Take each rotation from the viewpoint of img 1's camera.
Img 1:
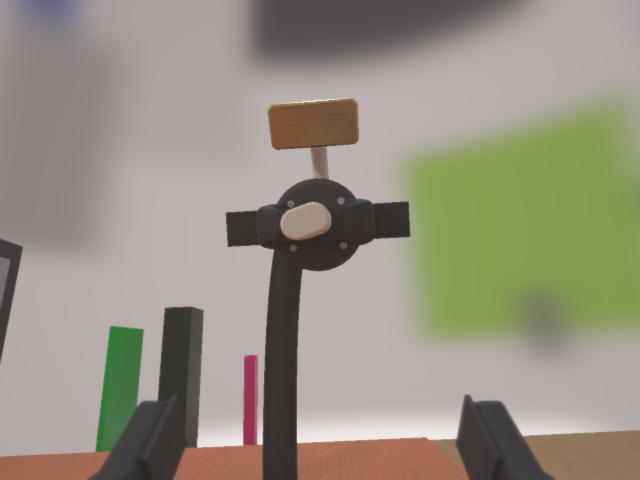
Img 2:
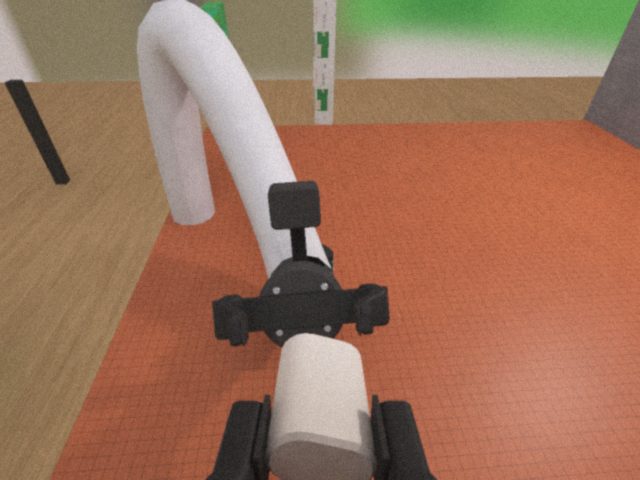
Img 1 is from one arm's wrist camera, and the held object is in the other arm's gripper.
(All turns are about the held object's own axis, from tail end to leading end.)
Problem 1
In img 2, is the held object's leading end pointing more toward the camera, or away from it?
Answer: away
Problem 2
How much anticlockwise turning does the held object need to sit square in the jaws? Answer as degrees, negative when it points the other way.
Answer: -16
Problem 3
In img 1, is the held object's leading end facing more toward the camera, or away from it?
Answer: toward
